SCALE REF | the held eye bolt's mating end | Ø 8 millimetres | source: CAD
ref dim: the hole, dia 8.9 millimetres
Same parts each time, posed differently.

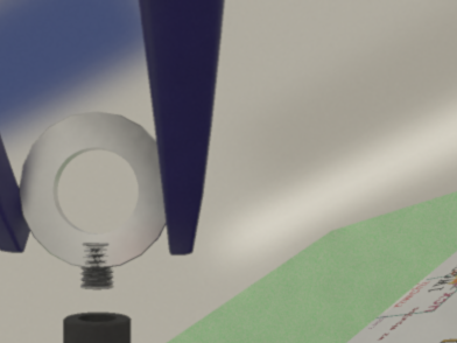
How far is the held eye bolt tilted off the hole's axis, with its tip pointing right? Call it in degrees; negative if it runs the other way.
0.0
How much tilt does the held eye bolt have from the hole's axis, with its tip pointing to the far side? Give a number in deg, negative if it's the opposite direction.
-1.5

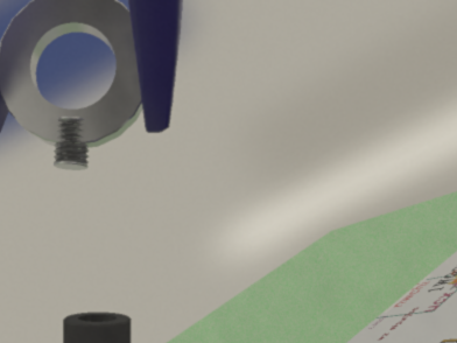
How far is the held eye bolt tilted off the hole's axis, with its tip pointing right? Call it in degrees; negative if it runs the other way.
-2.6
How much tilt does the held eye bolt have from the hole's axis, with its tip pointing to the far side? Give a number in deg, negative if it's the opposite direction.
-7.2

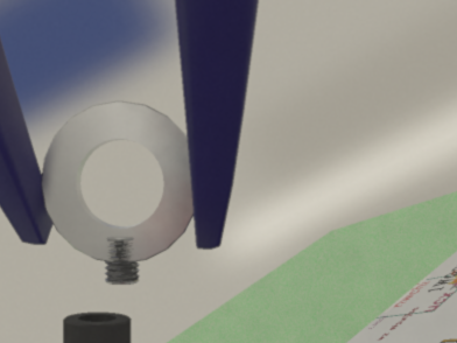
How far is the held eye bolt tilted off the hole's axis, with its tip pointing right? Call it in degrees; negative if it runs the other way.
0.9
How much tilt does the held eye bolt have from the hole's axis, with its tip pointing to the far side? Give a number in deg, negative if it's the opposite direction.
2.8

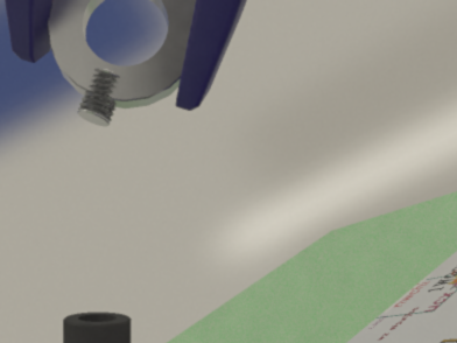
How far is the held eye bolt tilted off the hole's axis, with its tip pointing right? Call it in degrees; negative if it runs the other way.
-19.9
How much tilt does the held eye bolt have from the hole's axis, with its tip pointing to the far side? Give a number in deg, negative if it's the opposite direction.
-8.4

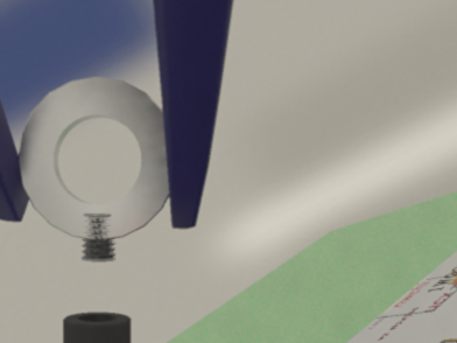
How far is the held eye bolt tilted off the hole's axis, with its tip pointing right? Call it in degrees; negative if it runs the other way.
0.0
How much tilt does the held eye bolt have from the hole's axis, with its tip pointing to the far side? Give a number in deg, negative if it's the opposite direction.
0.0

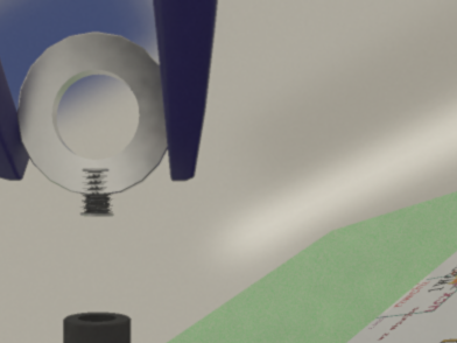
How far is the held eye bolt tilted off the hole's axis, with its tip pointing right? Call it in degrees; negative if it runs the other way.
0.0
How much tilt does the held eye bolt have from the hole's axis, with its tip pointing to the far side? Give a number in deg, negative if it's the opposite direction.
0.0

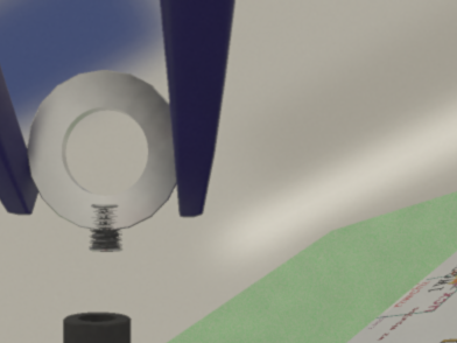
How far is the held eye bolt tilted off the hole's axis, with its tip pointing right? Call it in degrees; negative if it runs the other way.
0.0
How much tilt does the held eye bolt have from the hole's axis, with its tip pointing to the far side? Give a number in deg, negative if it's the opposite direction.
0.0
